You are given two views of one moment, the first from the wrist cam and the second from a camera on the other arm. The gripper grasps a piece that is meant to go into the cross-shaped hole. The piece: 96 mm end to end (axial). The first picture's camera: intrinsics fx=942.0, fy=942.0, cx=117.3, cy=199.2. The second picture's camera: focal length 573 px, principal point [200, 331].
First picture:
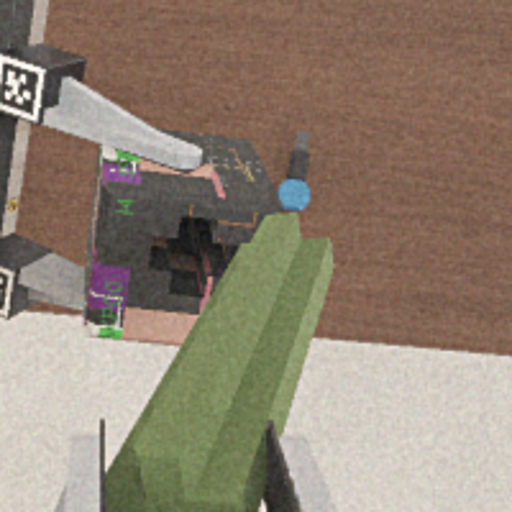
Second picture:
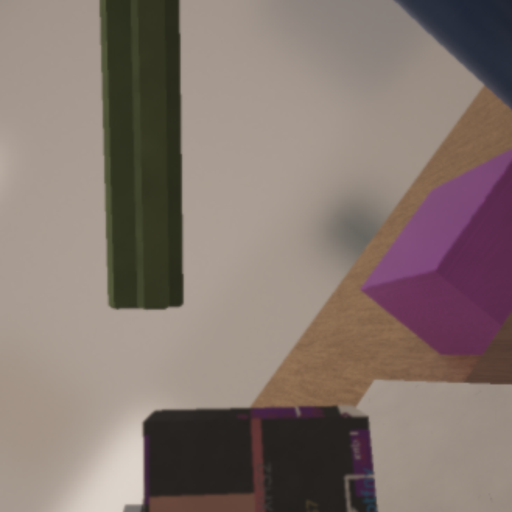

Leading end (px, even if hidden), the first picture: [287, 254]
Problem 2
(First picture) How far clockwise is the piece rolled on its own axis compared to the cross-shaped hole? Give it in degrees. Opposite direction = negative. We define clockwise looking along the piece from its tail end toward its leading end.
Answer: -18.1
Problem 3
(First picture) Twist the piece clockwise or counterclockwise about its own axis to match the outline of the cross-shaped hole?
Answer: Clockwise
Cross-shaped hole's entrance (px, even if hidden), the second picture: [216, 417]
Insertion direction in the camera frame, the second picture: [0.03, 0.97, -0.22]
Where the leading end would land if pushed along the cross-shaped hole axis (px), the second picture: [146, 423]
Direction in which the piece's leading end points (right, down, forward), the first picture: [0.32, -0.29, 0.90]
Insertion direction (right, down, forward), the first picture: [-0.02, -0.35, 0.94]
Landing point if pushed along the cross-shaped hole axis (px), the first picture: [264, 203]
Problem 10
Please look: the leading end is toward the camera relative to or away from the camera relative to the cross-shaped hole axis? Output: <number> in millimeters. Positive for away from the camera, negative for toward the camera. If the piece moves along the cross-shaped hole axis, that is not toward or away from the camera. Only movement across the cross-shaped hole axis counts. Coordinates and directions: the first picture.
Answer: -7.8
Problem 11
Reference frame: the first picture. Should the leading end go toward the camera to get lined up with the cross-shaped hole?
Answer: No
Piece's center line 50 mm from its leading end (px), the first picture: [242, 355]
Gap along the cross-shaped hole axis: 30.8 mm
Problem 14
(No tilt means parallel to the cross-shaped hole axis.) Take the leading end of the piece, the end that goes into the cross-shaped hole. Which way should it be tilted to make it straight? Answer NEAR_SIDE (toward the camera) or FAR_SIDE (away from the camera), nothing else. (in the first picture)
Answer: NEAR_SIDE
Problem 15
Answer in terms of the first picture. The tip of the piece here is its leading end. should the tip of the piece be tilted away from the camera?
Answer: no
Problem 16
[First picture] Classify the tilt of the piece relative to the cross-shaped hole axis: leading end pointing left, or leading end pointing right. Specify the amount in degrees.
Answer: Right, 17.3 degrees
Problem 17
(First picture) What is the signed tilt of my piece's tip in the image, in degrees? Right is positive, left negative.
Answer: 17.3°
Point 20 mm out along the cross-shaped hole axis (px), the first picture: [200, 292]
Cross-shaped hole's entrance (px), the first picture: [192, 257]
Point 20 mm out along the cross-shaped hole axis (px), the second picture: [213, 333]
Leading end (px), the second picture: [146, 307]
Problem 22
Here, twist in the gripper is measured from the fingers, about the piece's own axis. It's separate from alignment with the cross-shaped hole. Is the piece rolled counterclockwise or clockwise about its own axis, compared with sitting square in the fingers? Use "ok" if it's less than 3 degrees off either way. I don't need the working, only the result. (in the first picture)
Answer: Counterclockwise
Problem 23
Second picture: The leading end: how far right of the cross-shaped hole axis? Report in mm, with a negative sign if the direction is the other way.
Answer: -16.9
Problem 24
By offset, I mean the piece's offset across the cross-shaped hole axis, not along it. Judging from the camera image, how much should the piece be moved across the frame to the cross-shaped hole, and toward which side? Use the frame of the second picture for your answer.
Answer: 16.9 mm toward the right
